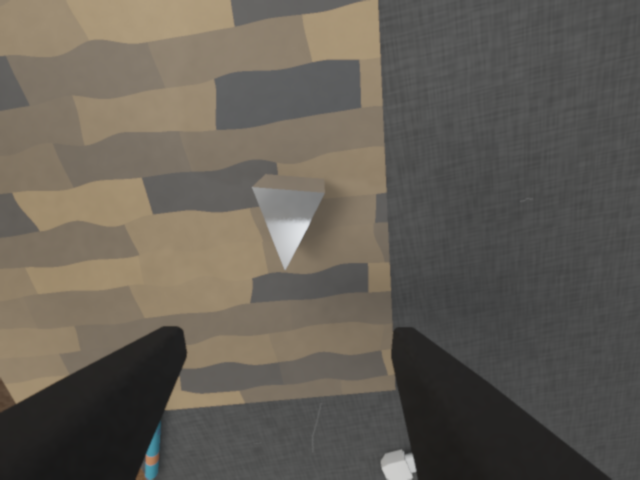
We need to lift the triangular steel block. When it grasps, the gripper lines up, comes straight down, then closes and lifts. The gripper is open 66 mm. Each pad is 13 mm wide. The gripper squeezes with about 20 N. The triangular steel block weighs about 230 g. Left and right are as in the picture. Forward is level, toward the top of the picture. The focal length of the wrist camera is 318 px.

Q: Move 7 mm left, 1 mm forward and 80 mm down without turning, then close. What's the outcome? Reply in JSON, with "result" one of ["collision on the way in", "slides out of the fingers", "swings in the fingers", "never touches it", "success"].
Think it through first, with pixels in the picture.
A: Open fingertips: (229, 247) and (348, 247)
Their height above the table: 25 mm
Way in: clear.
The fingers overlap it by 15 mm from their tips.
Width at the pads: 12 mm
Once gripped, the pads press on it about 25° from head-on.
Weight: about 230 g
Center of mass: (290, 208), 21 mm horizontally from the middle of where it's gripped
The pads can hold that.
Answer: {"result": "success"}

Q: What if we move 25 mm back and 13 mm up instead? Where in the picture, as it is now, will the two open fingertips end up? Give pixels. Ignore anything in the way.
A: (180, 435) and (394, 436)

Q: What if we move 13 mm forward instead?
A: (179, 304) and (395, 305)

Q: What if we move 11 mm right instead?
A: (219, 341) and (425, 342)

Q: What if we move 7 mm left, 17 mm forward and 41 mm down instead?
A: (201, 244) and (357, 245)

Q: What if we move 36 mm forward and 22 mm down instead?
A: (194, 214) and (387, 215)

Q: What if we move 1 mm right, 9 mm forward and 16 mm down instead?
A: (201, 291) and (386, 292)

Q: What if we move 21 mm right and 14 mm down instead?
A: (258, 317) and (442, 317)

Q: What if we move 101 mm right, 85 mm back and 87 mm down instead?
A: (407, 363) and (505, 363)
